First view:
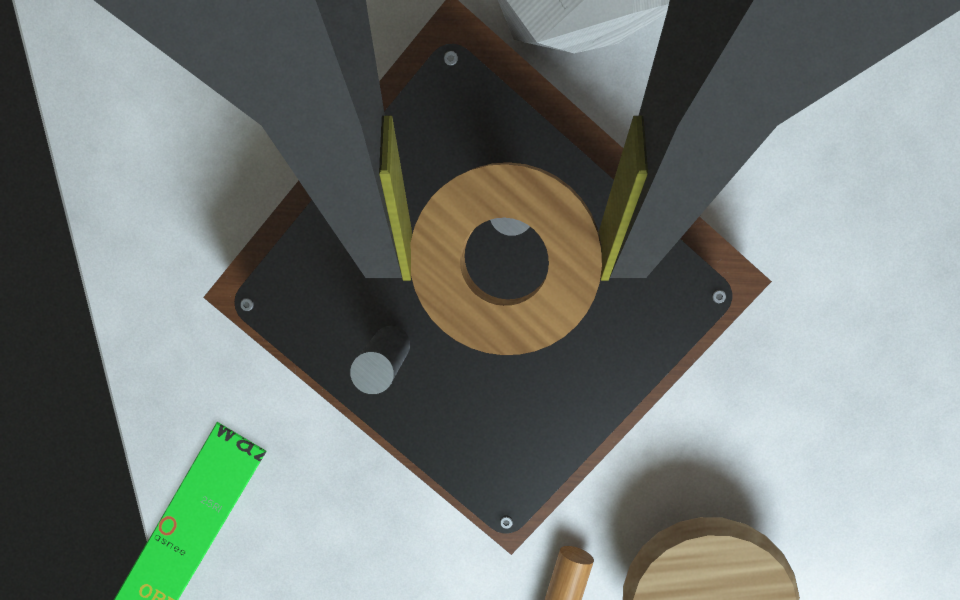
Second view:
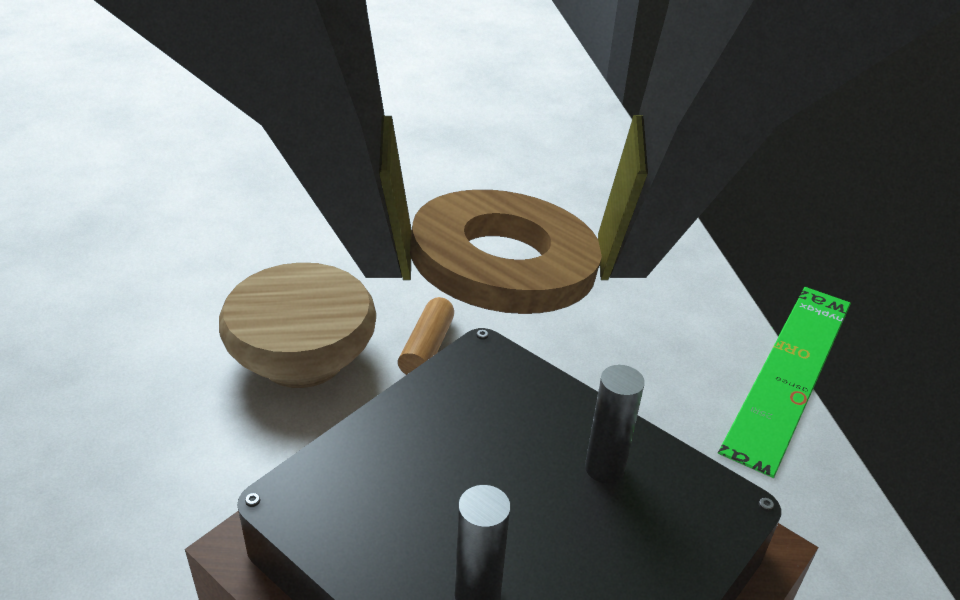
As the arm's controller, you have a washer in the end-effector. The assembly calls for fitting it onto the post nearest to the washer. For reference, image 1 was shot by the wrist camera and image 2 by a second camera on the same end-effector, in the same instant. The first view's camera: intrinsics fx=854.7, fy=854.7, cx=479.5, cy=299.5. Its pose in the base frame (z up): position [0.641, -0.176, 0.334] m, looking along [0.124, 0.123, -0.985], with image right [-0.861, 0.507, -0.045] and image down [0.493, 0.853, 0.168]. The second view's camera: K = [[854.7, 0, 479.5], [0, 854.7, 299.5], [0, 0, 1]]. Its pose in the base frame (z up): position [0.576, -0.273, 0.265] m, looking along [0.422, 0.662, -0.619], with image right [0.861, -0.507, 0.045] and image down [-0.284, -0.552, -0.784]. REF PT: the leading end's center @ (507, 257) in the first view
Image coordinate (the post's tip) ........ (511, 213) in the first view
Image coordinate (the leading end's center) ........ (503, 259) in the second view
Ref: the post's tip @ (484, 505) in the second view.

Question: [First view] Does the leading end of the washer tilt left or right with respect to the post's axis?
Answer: Right
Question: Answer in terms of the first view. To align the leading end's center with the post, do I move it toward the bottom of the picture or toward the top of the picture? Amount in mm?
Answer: 4 mm up
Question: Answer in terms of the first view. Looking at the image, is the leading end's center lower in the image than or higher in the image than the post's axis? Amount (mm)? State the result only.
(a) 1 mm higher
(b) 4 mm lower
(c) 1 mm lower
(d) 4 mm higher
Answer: b
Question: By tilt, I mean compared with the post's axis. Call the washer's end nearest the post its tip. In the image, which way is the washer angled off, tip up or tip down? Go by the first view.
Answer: Tip up
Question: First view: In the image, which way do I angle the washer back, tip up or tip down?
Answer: Tip down
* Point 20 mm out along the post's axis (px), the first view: (511, 218)
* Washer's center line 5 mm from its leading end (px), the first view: (504, 261)
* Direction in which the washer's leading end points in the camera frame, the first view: [0.15, -0.23, 0.96]
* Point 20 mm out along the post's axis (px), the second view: (488, 450)
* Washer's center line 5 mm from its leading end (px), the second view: (507, 237)
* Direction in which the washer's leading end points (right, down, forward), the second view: [-0.15, 0.81, 0.56]
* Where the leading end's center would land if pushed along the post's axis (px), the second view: (485, 492)
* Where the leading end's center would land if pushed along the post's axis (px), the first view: (510, 226)
